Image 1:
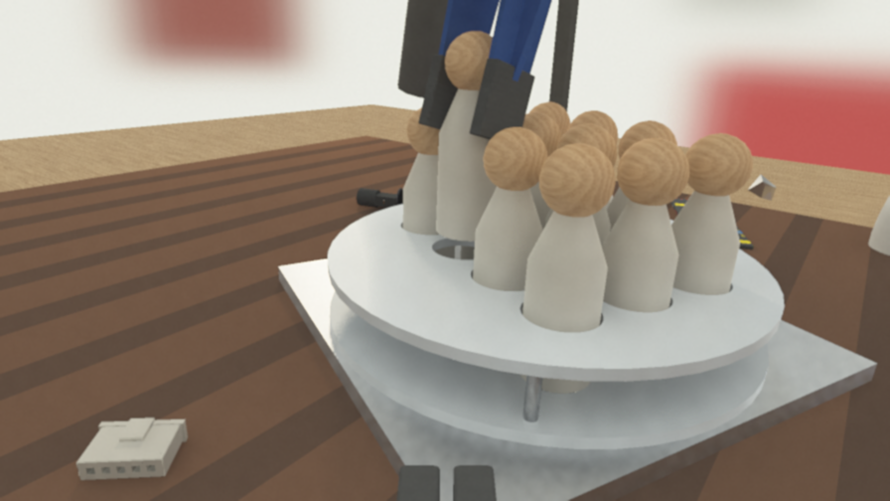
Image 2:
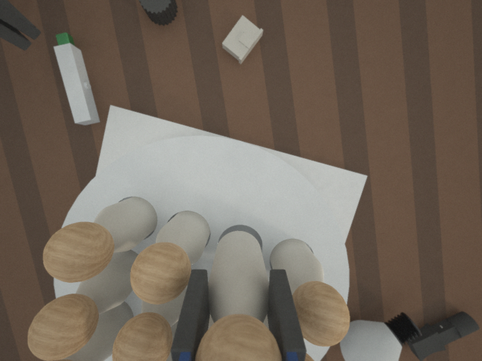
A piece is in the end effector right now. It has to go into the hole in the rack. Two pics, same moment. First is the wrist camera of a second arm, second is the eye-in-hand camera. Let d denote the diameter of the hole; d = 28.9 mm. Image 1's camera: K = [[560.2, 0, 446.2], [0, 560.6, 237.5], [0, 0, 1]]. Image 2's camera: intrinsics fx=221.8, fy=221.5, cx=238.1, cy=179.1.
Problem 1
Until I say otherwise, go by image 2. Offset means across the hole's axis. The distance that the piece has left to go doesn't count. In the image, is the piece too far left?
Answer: Yes

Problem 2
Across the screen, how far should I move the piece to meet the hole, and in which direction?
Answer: 1 mm to the right
